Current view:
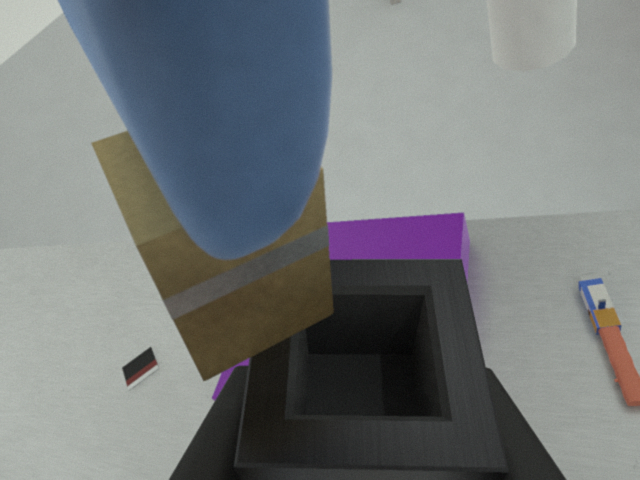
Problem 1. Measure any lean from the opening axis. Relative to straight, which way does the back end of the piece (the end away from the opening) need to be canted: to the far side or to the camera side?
Camera side
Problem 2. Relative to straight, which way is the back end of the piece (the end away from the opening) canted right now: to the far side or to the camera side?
Far side
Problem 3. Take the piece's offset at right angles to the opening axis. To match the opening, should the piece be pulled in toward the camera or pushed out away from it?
Pulled in
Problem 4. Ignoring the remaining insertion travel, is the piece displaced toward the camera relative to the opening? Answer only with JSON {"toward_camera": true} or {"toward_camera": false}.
{"toward_camera": false}
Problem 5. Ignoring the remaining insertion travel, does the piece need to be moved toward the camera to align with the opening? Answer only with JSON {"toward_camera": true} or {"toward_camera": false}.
{"toward_camera": true}
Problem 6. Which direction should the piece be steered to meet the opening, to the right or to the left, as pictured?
It should be steered to the right.
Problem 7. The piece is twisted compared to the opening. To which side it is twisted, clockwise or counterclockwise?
Counterclockwise
